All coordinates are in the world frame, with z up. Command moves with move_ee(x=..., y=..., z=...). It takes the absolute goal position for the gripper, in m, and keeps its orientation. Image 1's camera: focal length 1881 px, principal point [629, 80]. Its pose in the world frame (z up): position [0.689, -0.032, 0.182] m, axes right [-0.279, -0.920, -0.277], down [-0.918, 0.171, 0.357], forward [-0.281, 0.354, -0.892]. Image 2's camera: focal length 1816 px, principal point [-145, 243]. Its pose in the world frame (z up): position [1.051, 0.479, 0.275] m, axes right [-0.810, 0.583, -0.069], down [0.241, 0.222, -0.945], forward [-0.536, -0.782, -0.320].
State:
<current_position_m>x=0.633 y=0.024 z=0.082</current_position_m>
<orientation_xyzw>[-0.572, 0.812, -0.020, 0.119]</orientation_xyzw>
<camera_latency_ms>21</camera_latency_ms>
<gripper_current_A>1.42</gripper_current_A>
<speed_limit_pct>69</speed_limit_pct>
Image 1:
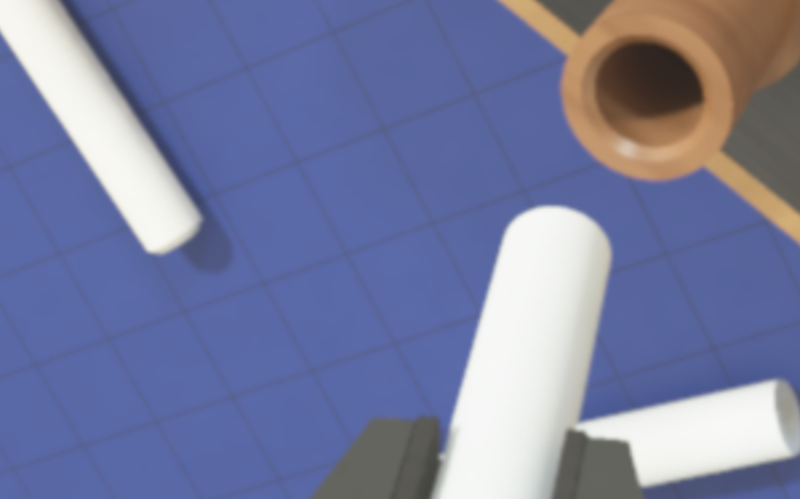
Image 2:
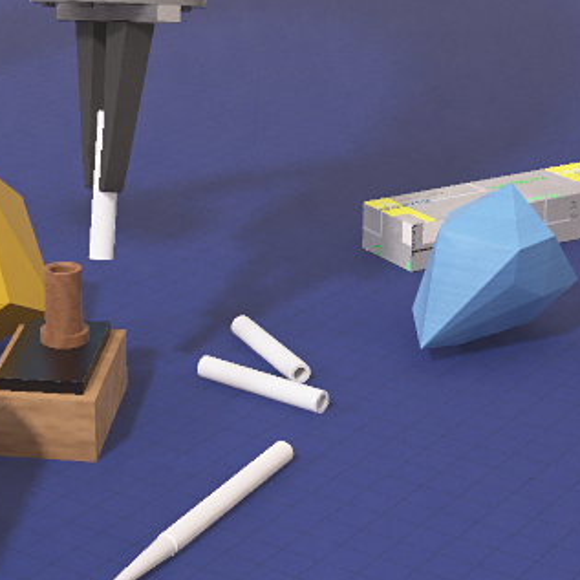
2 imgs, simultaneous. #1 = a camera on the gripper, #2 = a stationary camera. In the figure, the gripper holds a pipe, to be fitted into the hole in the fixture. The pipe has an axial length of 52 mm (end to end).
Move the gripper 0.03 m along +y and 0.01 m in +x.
move_ee(x=0.643, y=0.054, z=0.082)
